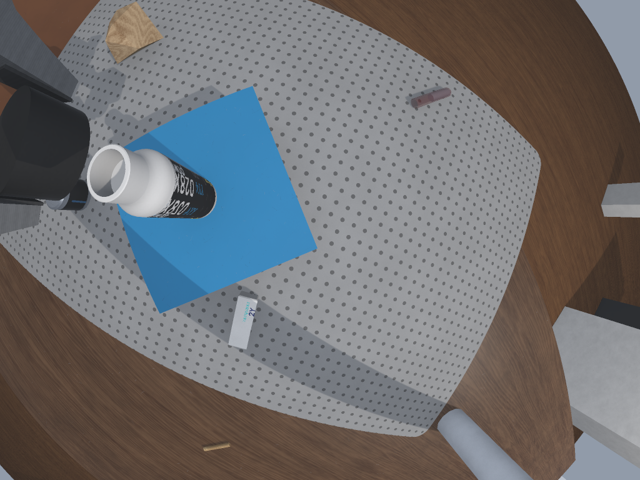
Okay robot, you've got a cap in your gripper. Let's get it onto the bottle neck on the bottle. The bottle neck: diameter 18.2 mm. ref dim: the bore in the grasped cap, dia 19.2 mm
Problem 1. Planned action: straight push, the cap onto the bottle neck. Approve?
No. Swing the cap's tail end 10° toward the viewer, pivoting on its leading end. Shift the cap 1 mm toward the bottom of the picture and 1 mm toward the viewer. Then guide it straight on.
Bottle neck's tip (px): (106,172)
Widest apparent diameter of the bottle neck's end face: 60 px
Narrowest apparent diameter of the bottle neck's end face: 42 px
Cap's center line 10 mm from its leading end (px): (33,146)
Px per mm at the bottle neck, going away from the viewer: 2.3
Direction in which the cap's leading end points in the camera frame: [0.02, -0.03, 1.00]
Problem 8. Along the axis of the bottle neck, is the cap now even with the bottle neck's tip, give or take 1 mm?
No
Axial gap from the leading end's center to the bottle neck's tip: 21 mm
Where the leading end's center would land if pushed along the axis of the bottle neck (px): (106,167)
